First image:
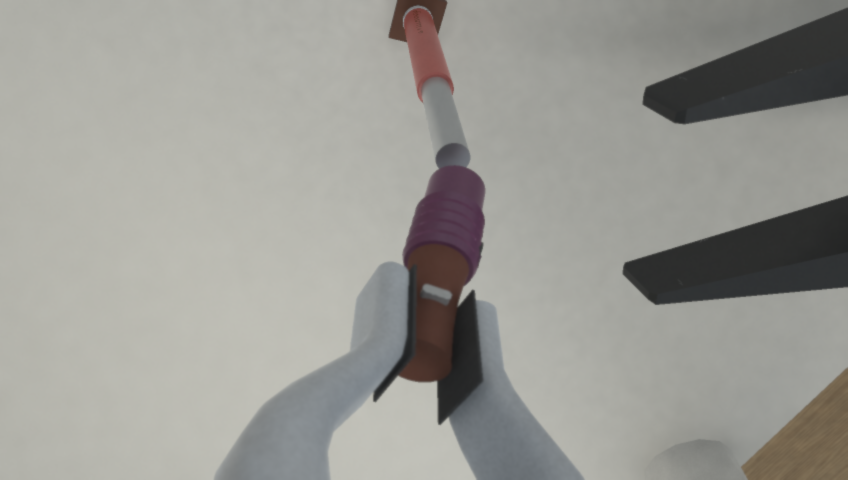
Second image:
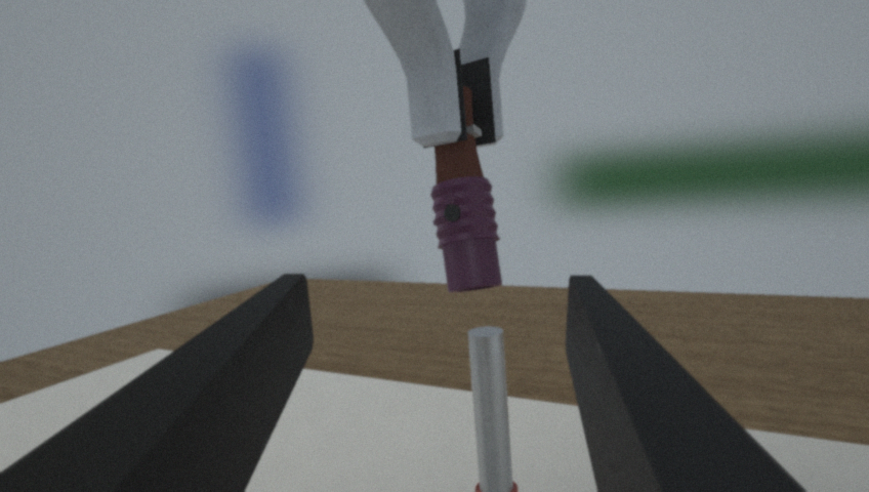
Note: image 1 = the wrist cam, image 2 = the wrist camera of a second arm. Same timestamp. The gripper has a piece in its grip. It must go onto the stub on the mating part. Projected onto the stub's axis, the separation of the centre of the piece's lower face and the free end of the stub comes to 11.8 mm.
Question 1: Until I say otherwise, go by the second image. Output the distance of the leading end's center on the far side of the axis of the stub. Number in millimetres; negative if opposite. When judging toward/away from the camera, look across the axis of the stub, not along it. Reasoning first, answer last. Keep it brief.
The second image: leading end at (475, 288), stub at (485, 331)
The first image: leading end at (456, 188), stub at (452, 158)
Let g be the gap along the axis, d the offset away from the second image's camera, and s the offset to the right in the second image
s ≈ -1.9 mm
In the second image it looks 11.5 mm out along the axis: 0.96 g + 0.29 d = 11.5
In the first image it looks -0.9 mm across the axis (right is positive): -0.99 d + 0.15 s = -0.9
Solving: g = 11.8 mm, d = 0.6 mm
So: 0.6

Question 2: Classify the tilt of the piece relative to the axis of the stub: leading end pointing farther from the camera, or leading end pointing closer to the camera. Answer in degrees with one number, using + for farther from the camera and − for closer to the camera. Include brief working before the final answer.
If it were straight, the piece would be seen about 78° from end-on
It's seen about 93° from end-on
Its back end leans 93 - 78 = 15° farther from the camera, so its leading end points closer to the camera
So: -15

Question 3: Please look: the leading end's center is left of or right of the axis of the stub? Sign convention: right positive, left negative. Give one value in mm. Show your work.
Leading end at (475, 288), stub at (485, 331)
Gap along the axis ≈ 11.8 mm
Pushed straight on, it lands at (478, 331)
Its miss has a component of 7.1 px left
Scale that way ≈ 3.71 px/mm
Offset = 7.1 / 3.71 = 1.9 mm
So: -1.9
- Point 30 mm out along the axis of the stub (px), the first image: (469, 223)
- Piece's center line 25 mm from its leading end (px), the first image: (441, 255)
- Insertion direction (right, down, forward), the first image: [-0.09, -0.60, 0.80]
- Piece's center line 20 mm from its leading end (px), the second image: (464, 216)
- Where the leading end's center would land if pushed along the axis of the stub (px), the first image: (451, 165)

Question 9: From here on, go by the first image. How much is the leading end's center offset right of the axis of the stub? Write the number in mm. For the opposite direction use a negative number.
-0.9

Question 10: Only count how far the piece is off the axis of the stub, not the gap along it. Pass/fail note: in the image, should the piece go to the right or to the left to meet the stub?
To the right
